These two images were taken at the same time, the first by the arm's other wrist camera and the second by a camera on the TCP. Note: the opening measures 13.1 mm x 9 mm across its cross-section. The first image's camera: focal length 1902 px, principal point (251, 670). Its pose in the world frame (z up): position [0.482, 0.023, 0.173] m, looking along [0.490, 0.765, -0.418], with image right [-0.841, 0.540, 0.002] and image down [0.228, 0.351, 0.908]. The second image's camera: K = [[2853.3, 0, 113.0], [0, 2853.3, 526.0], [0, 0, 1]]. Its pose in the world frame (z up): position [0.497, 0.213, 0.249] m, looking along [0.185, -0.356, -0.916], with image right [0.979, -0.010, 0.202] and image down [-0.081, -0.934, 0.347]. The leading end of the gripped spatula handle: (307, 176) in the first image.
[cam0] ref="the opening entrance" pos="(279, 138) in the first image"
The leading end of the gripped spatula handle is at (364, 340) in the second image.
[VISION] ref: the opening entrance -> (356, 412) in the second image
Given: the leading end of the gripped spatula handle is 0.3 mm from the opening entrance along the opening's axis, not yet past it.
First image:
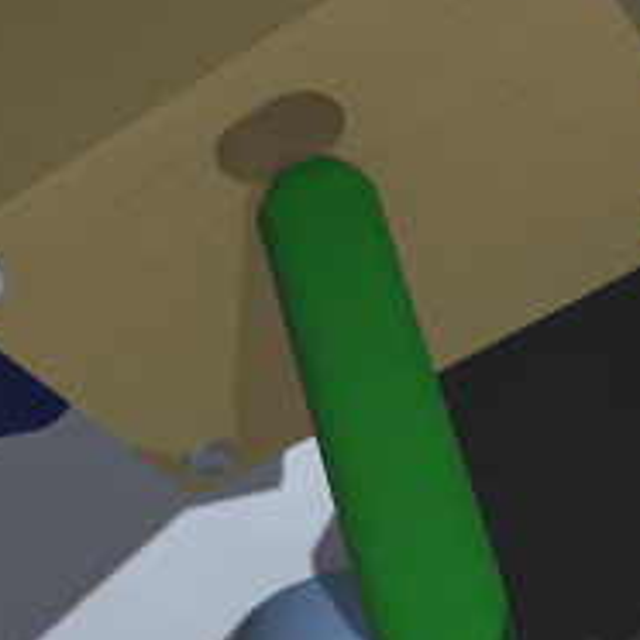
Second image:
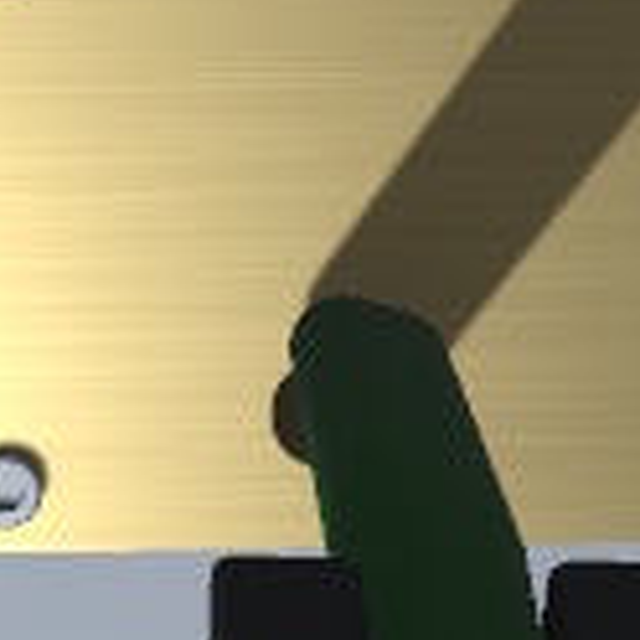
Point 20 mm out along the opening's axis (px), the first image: (315, 298)
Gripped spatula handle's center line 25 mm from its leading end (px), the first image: (367, 378)
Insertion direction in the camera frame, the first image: [-0.15, -0.85, 0.50]
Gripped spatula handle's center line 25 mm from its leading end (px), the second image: (392, 437)
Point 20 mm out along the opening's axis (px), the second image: (386, 504)
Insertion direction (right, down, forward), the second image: [-0.02, -0.36, 0.93]
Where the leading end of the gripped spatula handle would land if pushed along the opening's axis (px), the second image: (363, 339)
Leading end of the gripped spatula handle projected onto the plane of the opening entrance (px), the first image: (307, 174)
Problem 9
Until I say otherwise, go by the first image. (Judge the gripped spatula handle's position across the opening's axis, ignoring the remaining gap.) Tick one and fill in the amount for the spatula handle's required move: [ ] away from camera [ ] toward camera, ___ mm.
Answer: Toward camera, 5 mm
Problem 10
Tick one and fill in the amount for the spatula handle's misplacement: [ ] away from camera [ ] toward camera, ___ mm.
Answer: Away from camera, 5 mm
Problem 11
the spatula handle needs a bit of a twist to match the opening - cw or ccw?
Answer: ccw
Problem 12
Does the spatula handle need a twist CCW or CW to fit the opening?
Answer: It needs a 17° twist CCW.
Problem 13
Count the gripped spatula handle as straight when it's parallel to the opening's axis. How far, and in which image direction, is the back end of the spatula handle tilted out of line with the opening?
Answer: 3° to the right
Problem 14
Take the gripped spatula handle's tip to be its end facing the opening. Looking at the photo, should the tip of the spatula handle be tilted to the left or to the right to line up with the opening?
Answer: To the right.
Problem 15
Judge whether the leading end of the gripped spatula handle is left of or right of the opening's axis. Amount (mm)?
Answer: Right, 2 mm
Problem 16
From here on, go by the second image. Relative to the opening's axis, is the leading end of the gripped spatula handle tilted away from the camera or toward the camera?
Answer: Away
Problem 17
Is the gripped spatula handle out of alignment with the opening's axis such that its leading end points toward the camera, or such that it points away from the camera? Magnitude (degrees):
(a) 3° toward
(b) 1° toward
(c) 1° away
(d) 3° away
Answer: d
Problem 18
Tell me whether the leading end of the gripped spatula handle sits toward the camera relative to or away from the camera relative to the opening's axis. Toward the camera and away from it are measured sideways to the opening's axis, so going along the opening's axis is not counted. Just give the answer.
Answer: Toward
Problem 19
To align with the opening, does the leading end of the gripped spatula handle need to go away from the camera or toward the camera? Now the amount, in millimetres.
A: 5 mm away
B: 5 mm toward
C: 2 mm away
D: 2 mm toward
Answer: A
